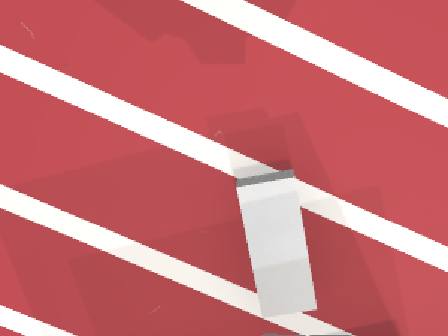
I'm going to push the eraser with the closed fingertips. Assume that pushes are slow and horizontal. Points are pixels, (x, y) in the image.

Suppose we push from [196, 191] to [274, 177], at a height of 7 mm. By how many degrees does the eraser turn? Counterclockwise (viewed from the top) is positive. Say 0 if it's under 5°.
-34

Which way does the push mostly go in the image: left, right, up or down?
right
